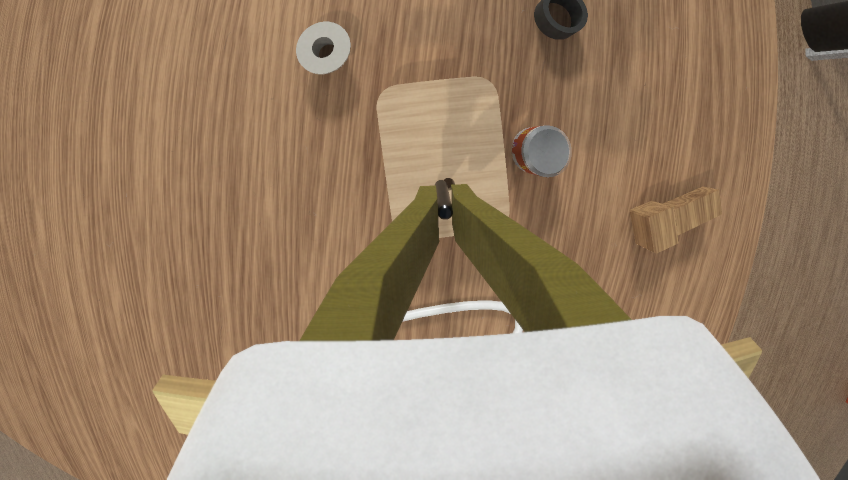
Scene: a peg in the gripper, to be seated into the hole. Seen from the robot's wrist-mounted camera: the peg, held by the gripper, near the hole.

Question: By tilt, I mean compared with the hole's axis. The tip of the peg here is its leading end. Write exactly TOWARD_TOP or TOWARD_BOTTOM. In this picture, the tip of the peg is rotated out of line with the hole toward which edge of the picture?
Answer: TOWARD_TOP
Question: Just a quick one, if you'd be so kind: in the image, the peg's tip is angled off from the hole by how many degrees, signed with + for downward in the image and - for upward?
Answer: -11°
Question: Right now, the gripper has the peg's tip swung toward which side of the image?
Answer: Right
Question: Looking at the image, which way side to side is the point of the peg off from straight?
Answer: Right
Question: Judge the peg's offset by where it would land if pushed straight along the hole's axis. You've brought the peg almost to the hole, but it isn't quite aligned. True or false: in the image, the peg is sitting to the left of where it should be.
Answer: True
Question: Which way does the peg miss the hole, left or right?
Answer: left
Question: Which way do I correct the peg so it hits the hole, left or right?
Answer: right
